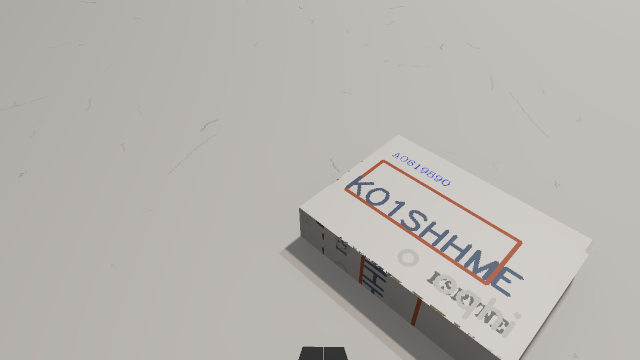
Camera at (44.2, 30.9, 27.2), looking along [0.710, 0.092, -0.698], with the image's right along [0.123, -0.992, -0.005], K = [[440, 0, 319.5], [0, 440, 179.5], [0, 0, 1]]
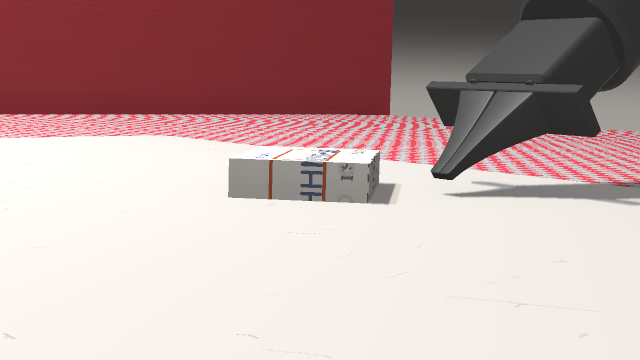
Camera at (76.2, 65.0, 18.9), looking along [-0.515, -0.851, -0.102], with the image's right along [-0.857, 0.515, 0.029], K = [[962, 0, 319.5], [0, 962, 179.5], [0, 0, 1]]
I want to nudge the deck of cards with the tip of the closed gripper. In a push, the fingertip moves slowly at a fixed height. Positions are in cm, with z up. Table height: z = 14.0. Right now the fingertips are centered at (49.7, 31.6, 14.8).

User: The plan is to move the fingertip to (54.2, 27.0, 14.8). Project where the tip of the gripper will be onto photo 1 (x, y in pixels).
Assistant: (470, 243)

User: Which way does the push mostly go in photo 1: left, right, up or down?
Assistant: right

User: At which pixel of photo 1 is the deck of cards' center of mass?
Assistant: (437, 238)

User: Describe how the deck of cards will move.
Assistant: It slides, and turns counterclockwise by about 30° (seen from above).
